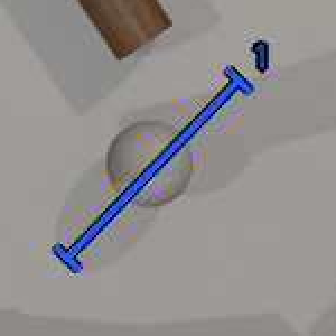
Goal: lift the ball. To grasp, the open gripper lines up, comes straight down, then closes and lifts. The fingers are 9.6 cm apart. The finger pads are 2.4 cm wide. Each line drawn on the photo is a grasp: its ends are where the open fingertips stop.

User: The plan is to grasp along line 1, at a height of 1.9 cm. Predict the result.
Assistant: It's held firmly, and lifts cleanly.
